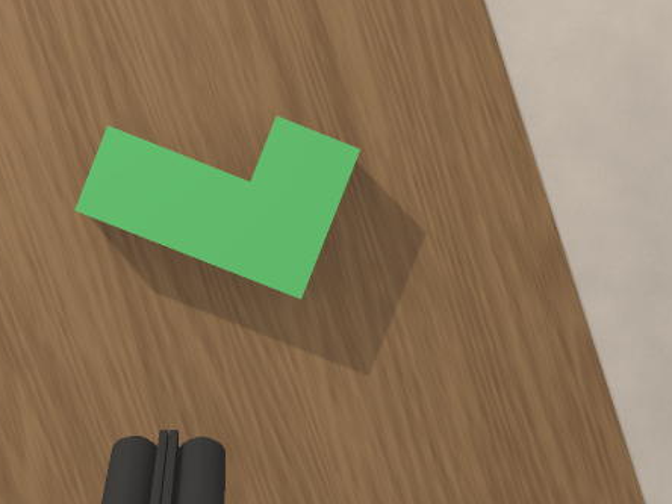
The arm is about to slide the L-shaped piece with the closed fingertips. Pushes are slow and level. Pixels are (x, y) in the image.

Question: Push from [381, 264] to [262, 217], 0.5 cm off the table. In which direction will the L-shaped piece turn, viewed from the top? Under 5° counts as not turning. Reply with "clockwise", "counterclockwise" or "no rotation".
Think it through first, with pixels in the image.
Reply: In the image, it goes mostly left.
The center of mass is at [227, 203].
The push's line passes through the center of mass.
Pushing left, through the center of mass, slides it with almost no turn.
Answer: no rotation
